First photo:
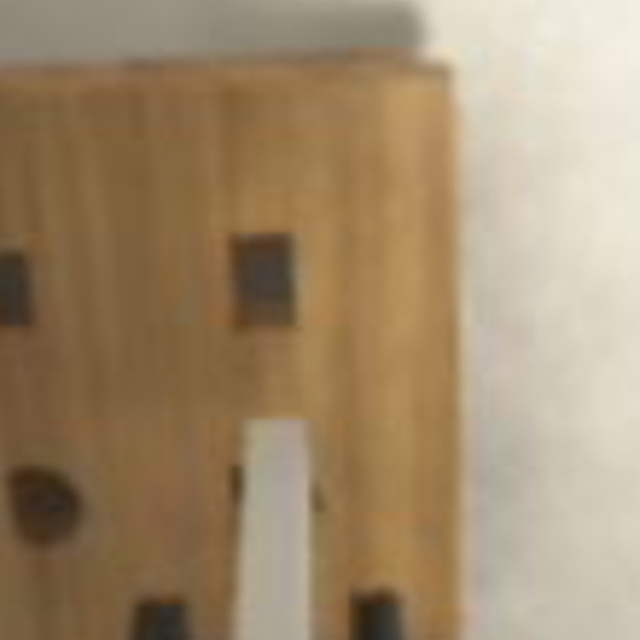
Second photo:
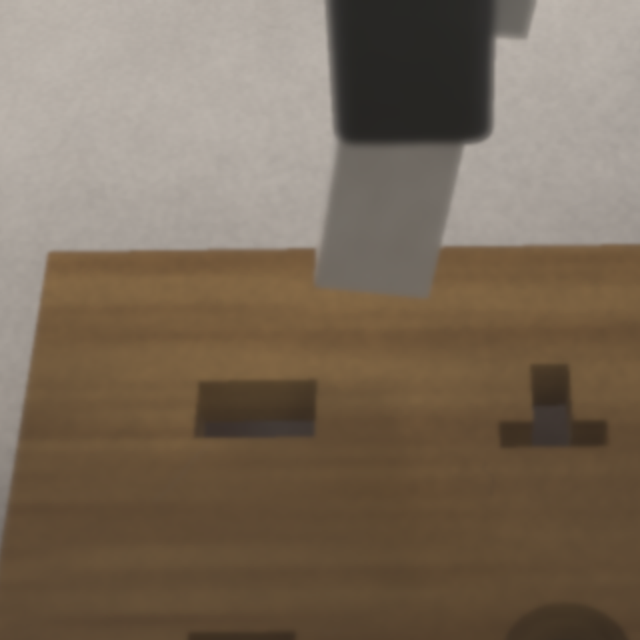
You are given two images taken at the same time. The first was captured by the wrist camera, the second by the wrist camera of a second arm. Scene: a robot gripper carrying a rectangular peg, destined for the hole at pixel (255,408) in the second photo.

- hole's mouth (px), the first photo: [261, 282]
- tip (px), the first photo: [279, 457]
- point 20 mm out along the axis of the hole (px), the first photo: [254, 372]
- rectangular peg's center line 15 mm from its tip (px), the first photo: [275, 562]
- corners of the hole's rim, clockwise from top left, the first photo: [225, 235], [292, 232], [297, 328], [232, 330]
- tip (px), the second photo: [372, 268]
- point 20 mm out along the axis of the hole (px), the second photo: [236, 258]
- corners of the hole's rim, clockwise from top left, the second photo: [198, 380], [317, 379], [314, 437], [193, 438]
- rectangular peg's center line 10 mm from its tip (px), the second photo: [388, 186]
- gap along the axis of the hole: 17 mm
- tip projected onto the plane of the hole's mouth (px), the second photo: [378, 394]
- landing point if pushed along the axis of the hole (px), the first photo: [282, 376]
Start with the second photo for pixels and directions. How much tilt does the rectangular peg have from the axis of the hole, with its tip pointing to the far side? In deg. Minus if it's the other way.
1
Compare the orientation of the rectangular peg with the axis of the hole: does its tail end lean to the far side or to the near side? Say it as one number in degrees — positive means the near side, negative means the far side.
1
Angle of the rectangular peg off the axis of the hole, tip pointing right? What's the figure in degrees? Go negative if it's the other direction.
-9
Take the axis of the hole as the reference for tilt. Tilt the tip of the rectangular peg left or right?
Right
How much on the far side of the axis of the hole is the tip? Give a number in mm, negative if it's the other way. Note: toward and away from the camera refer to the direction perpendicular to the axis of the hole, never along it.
0
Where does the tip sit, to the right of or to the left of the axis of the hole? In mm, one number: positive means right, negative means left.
12
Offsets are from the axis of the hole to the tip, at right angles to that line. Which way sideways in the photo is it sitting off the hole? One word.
right
